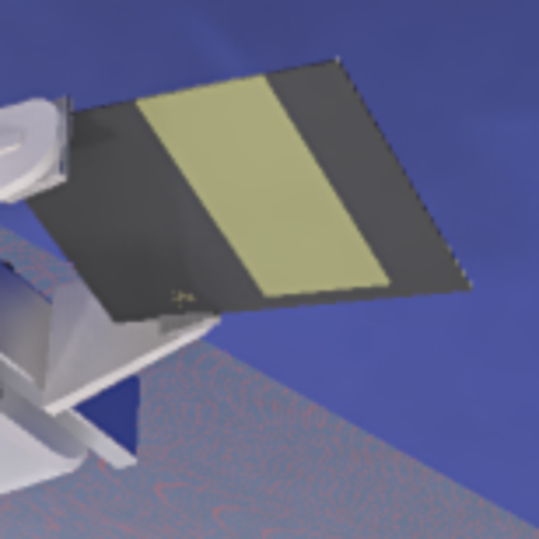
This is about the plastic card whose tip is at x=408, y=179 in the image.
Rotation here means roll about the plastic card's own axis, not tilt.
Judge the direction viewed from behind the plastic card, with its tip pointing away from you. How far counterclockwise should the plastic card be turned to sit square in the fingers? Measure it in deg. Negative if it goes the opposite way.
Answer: -15
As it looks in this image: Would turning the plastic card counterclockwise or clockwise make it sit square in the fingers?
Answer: counterclockwise
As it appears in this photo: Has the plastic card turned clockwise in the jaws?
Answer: yes
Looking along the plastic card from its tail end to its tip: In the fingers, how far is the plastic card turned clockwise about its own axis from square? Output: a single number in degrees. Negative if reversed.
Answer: -15
